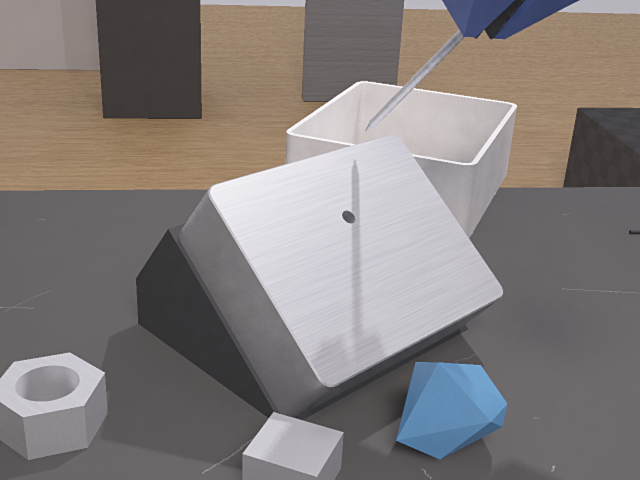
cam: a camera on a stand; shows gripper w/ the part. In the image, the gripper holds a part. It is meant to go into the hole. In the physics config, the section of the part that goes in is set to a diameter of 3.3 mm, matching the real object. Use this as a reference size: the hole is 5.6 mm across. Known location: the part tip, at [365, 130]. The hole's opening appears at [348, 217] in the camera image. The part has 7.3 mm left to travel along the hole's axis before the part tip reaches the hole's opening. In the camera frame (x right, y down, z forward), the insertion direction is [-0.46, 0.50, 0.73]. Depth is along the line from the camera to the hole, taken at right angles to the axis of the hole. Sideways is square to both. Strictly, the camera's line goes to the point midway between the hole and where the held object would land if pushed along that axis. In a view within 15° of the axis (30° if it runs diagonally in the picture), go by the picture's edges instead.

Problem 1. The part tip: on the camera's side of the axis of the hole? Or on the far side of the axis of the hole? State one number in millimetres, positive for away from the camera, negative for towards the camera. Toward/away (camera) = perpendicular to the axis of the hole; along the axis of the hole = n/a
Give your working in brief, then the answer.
Tip at [365, 130], hole at [348, 217]
Gap along the axis ≈ 7.3 mm
Pushed straight in, it lands at [356, 141]
Its miss has a component of 61.4 px away from the camera
Scale that way ≈ 1.77 px/mm
Offset = 61.4 / 1.77 = 34.7 mm
So: 34.7
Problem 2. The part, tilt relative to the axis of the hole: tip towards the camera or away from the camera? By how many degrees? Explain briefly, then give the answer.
Tip at [365, 130]
50 mm back along its center line: [449, 45]
If it were straight, that would be at [438, 44]
The difference has a component of 8.1 px away from the camera
At about 1.58 px/mm, that's 8.1 / 1.58 = 5.1 mm
Its tail end leans asin(5.1 / 50) = 6° that way, so its tip points towards the camera
So: 6° towards
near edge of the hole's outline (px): [345, 221]
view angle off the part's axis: 56°
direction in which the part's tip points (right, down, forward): [-0.55, 0.51, 0.66]
